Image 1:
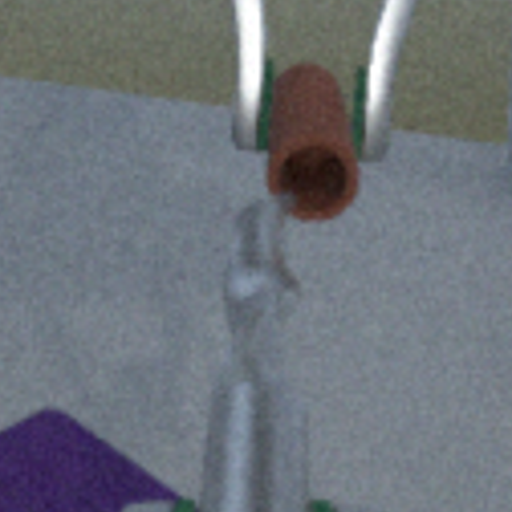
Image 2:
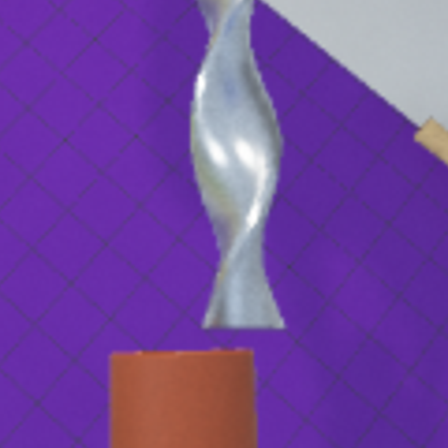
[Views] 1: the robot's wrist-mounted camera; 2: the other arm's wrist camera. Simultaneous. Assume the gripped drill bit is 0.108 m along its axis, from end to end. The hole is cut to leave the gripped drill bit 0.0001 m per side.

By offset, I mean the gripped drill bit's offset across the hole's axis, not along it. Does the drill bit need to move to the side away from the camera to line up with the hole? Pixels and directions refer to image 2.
No
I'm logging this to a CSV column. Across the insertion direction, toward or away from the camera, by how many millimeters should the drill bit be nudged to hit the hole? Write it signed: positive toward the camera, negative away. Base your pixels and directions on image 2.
6.6
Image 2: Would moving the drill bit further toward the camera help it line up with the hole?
Yes
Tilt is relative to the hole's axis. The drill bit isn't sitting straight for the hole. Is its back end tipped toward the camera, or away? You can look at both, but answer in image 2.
Away
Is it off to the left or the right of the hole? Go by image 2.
right
